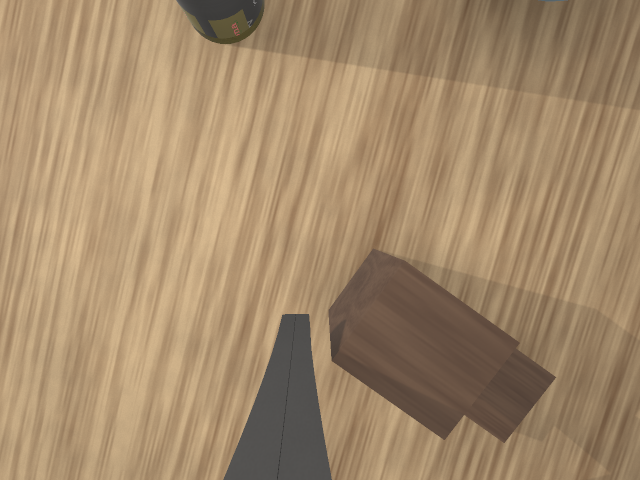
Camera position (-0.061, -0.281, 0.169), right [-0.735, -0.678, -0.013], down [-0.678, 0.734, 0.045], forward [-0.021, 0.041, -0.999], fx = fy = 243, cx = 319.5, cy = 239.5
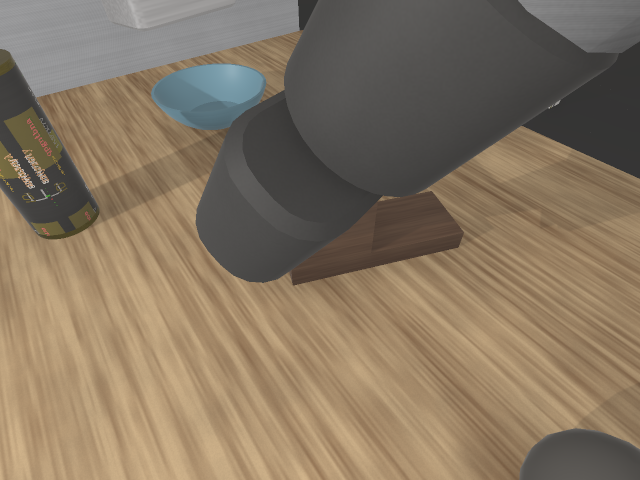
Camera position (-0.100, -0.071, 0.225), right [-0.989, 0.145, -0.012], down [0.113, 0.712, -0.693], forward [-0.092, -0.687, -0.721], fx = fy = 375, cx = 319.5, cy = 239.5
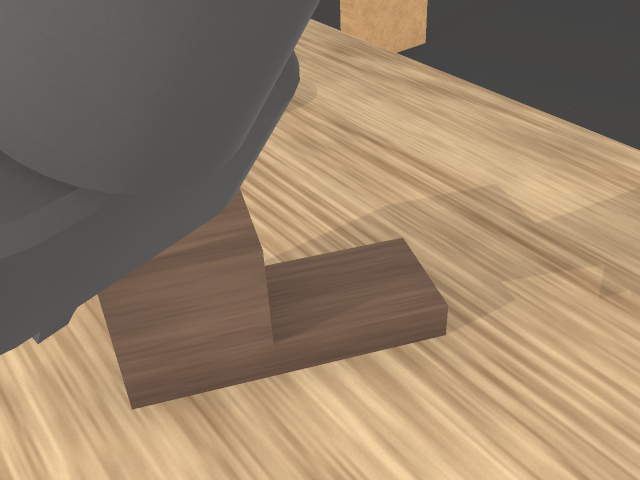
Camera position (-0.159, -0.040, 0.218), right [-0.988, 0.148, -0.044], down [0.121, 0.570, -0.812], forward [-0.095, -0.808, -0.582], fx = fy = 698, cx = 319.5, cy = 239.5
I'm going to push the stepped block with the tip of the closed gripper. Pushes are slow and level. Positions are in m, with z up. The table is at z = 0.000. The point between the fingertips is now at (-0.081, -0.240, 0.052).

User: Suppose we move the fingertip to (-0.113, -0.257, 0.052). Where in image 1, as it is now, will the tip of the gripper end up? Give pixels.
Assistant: (368, 337)

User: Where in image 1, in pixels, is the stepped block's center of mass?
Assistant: (421, 335)

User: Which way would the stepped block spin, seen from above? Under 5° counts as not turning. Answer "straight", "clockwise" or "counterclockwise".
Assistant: straight

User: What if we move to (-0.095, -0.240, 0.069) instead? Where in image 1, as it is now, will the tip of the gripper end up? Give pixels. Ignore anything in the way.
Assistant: (316, 356)

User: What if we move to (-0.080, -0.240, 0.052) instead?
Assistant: (295, 318)
